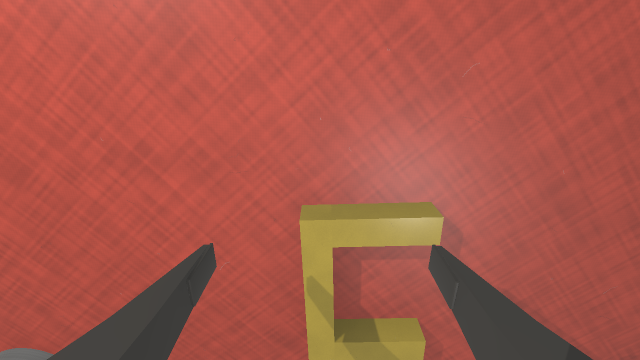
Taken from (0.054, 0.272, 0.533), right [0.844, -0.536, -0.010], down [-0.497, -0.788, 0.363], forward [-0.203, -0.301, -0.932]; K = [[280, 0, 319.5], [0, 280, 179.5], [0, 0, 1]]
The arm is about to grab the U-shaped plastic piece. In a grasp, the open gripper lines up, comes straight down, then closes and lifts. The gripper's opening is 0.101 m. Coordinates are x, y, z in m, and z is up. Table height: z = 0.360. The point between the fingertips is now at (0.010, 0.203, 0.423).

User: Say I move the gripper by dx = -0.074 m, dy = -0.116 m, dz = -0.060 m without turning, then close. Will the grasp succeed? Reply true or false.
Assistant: false

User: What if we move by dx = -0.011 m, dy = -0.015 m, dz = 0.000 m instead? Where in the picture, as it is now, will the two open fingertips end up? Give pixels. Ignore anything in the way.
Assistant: (218, 286) and (422, 288)

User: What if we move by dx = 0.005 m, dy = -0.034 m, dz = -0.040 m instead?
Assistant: (278, 251) and (437, 252)
